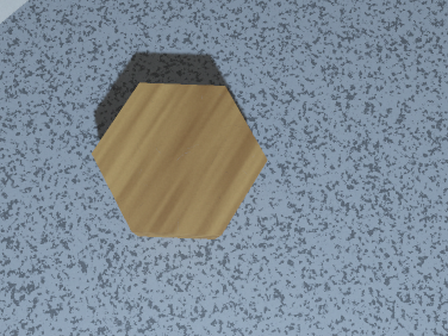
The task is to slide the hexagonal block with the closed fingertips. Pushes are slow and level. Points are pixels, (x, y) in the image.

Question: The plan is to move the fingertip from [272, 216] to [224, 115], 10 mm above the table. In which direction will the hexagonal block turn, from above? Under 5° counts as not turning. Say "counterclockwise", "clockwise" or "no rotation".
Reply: counterclockwise
